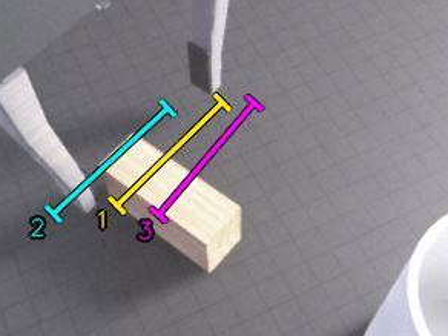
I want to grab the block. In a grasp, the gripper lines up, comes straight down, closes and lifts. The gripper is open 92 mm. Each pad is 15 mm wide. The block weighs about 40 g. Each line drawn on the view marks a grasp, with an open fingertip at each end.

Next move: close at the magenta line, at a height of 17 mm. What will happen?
A finger hits the block on the way in.
